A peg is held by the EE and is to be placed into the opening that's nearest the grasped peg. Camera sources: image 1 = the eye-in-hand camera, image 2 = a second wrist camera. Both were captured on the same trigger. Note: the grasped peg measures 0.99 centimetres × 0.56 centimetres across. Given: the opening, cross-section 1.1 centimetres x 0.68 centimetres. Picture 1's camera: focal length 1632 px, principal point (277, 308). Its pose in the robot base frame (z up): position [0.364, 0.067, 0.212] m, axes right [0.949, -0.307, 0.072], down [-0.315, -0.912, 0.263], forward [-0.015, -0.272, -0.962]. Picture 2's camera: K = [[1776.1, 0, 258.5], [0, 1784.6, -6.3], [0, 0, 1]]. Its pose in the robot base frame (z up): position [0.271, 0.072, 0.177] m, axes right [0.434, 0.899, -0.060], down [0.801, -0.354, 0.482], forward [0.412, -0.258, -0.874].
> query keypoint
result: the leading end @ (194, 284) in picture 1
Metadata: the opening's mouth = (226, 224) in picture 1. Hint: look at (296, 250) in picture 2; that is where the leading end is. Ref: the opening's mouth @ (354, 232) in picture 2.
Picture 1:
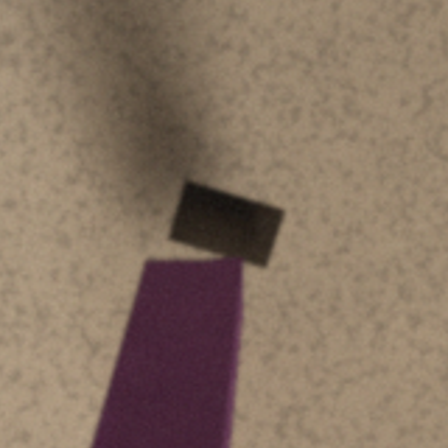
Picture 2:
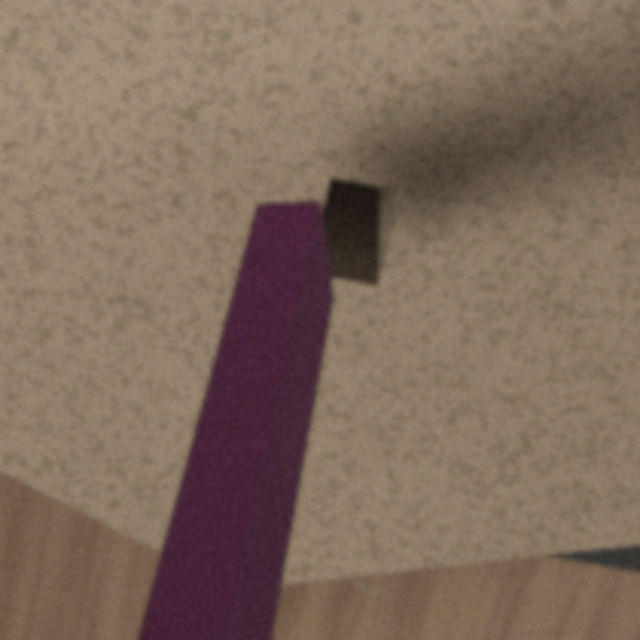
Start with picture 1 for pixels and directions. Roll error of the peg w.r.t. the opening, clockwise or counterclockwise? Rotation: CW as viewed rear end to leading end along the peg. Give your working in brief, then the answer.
Across its leading end, its midline runs from (146, 284) to (243, 284)
Matched to the opening, that would run from (148, 270) to (241, 299)
So it's rolled about 19° counterclockwise
Answer: Counterclockwise
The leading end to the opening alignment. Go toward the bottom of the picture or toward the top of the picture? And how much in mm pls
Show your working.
Leading end at (194, 284), opening at (226, 224)
Gap along the axis ≈ 6.8 mm
Pushed straight in, it lands at (193, 268)
Its miss has a component of 43.5 px toward the bottom of the picture
Scale that way ≈ 9.26 px/mm
Offset = 43.5 / 9.26 = 4.7 mm
Answer: Up, 4.7 mm
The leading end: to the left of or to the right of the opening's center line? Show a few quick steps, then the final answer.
Leading end at (194, 284), opening at (226, 224)
Gap along the axis ≈ 6.8 mm
Pushed straight in, it lands at (193, 268)
Its miss has a component of 33.4 px left
Scale that way ≈ 9.51 px/mm
Offset = 33.4 / 9.51 = 3.5 mm
Answer: Left
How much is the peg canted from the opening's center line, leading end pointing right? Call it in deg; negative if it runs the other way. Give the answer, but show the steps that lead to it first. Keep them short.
Leading end at (194, 284)
30 mm back along its center line: (173, 397)
If it were straight, that would be at (203, 373)
The difference has a component of 30.3 px left
At about 11.92 px/mm, that's 30.3 / 11.92 = 2.5 mm
Its rear end leans asin(2.5 / 30) = 5° that way, so its leading end points right
Answer: 5
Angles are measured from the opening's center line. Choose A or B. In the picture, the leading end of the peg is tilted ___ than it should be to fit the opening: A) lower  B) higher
B
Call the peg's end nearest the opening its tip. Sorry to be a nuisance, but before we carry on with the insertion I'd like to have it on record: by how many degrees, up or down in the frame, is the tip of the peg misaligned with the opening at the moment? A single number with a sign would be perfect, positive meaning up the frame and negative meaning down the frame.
+4°
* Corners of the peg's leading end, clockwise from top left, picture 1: (145, 258), (243, 258), (244, 310), (147, 311)
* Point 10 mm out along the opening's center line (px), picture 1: (230, 246)
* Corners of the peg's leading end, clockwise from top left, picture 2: (256, 203), (320, 200), (334, 297), (272, 299)
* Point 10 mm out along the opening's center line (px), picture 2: (353, 302)
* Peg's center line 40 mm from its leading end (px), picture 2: (222, 574)
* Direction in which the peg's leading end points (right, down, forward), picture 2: [0.14, -0.41, 0.90]
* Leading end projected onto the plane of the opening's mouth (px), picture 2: (299, 205)
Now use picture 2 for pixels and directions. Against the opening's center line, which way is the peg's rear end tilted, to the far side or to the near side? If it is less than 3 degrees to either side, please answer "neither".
Near side
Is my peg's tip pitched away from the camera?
Yes.
